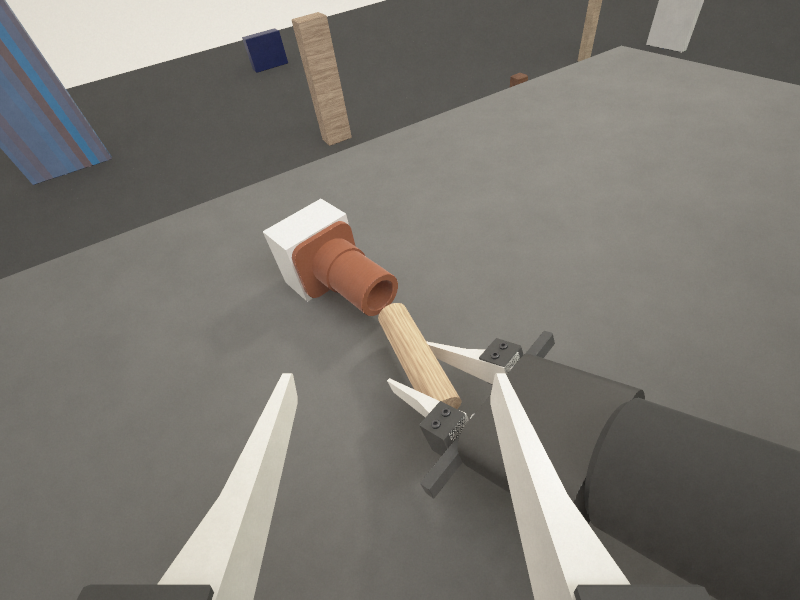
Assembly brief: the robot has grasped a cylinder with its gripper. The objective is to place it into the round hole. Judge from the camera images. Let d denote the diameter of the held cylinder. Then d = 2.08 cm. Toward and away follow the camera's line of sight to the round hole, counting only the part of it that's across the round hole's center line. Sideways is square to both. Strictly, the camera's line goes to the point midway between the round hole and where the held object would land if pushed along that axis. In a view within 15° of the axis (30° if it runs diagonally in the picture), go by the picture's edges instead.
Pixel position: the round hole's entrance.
[380, 295]

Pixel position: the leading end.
[392, 314]

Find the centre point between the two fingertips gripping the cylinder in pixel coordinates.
[409, 365]

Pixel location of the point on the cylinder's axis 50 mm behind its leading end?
[423, 369]

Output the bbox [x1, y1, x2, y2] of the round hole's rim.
[367, 280, 393, 310]

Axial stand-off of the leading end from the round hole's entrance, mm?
16 mm

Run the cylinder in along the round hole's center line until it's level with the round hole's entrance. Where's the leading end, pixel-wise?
[377, 302]

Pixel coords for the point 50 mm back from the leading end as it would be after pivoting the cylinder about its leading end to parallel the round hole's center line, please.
[445, 354]

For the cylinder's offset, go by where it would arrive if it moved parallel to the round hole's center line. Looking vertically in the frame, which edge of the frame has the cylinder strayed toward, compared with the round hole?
The bottom edge

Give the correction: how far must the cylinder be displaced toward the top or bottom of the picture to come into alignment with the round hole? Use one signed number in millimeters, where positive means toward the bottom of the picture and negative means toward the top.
-6 mm

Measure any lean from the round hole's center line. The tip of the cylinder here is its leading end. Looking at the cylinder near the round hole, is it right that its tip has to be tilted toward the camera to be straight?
Yes

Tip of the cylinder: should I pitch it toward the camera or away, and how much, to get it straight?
Toward, 8.8°

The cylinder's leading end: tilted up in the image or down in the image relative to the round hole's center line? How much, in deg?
Up, 17.9°
